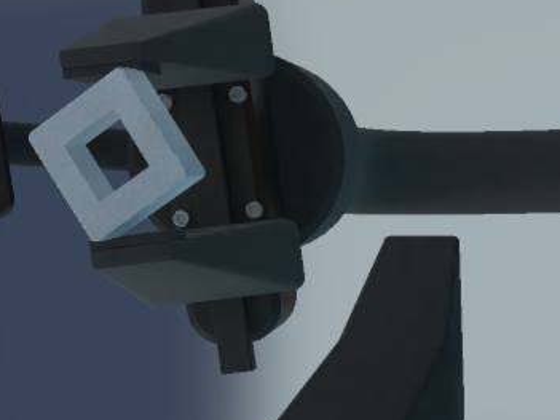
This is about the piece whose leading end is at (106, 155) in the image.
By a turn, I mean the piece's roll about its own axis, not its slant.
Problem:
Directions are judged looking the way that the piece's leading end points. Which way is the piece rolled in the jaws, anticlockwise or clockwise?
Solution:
clockwise

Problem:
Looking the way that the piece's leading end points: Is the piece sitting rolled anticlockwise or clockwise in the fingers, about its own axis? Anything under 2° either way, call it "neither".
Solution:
clockwise

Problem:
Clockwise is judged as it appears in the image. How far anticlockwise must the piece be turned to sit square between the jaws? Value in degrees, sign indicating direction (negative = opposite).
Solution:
-26

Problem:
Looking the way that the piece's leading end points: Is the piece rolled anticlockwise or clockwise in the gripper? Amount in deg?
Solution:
clockwise, 26°
